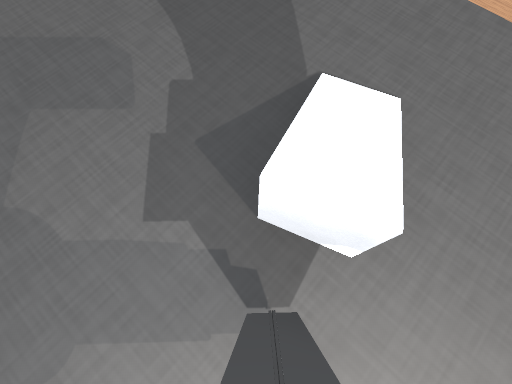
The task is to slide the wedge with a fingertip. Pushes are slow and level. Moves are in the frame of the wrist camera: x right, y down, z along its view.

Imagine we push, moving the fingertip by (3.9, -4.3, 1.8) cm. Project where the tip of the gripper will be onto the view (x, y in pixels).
(361, 206)

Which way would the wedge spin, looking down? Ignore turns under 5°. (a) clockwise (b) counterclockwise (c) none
b

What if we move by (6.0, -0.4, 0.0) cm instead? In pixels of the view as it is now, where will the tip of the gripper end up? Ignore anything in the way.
(438, 315)

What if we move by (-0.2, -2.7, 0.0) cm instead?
(265, 254)

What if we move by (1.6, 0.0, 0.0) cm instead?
(315, 328)
